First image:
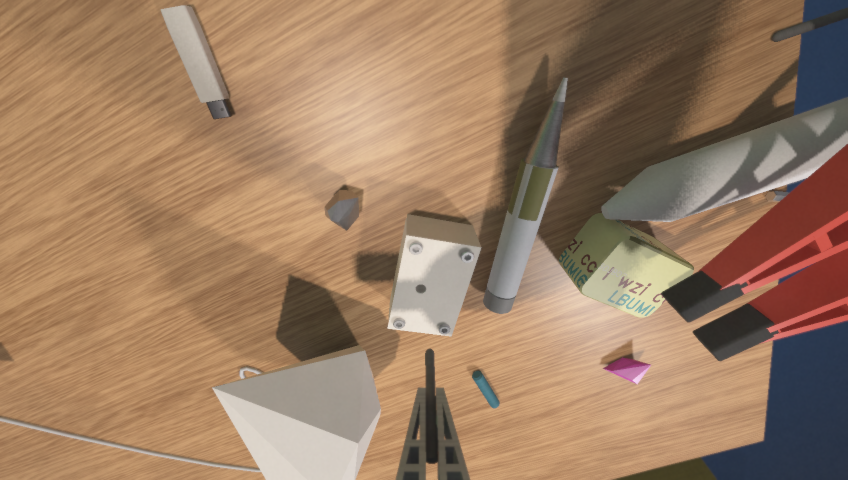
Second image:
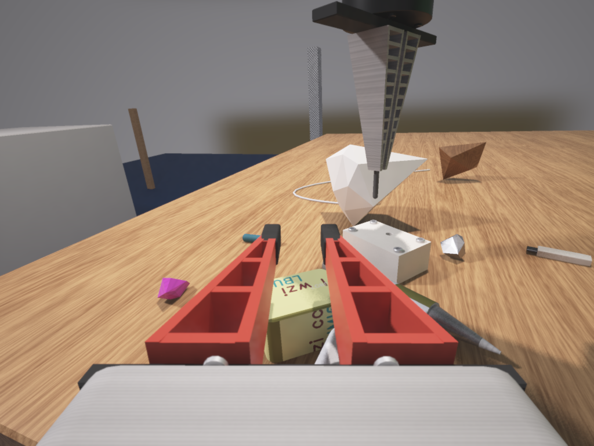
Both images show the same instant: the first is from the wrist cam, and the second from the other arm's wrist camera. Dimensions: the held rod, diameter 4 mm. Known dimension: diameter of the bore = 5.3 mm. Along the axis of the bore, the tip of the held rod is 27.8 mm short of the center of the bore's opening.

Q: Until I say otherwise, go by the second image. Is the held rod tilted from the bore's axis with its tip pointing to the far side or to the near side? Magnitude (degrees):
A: 2.3° to the near side
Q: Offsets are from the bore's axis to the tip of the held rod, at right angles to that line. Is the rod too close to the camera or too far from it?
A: Too far
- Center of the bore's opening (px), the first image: (420, 288)
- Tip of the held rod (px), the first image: (429, 349)
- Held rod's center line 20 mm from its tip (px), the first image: (430, 390)
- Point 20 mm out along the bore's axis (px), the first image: (421, 316)
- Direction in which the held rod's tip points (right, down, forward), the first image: [0.00, -0.50, 0.87]
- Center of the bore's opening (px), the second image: (389, 233)
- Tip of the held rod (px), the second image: (375, 198)
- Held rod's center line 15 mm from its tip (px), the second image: (376, 179)
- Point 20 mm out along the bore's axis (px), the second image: (391, 210)
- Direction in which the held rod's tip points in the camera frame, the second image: [0.04, 0.94, 0.34]
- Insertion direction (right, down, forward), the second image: [0.05, 0.93, 0.38]
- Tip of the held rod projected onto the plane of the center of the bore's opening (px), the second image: (373, 231)
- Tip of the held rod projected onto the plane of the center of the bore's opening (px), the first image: (426, 308)
